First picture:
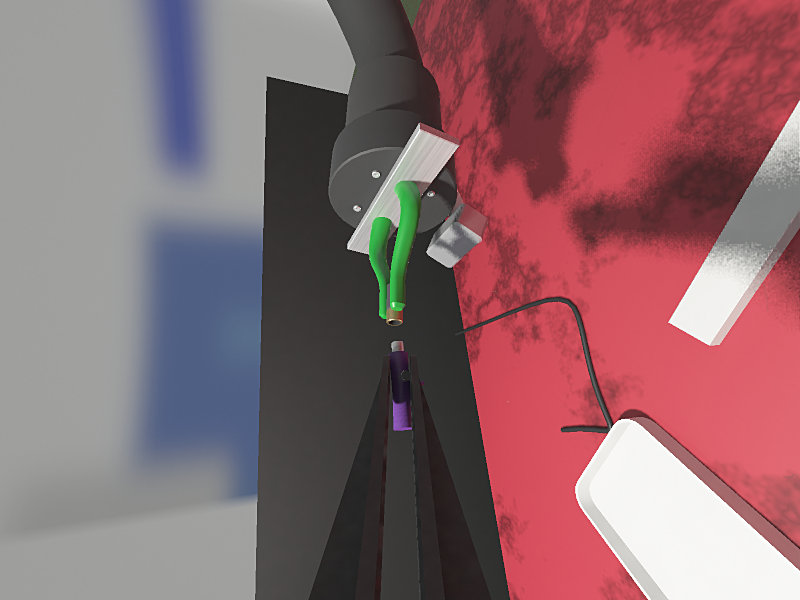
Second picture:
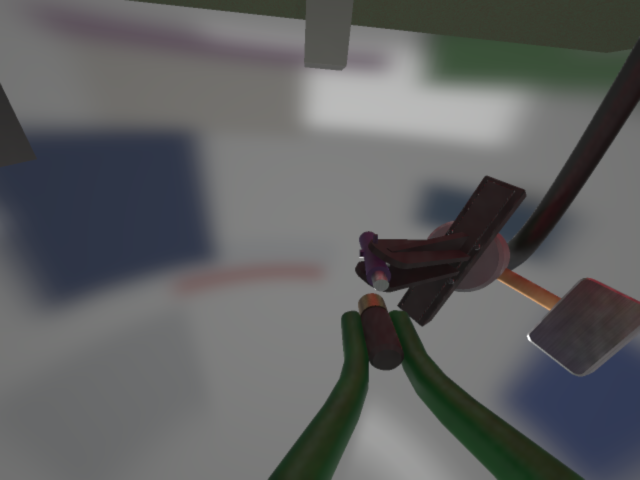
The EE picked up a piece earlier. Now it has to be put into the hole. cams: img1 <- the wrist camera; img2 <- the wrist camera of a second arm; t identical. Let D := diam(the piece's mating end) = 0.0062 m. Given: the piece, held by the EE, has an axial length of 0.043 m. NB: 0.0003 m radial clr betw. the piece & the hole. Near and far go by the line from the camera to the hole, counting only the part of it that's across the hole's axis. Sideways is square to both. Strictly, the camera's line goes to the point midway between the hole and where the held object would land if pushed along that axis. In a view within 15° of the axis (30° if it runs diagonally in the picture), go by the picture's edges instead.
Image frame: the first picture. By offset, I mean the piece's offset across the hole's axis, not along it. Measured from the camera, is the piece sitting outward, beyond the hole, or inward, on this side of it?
Inward
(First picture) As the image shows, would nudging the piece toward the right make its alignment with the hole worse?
Yes
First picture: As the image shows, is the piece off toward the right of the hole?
Yes
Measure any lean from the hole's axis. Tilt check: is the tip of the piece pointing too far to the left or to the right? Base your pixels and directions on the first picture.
left
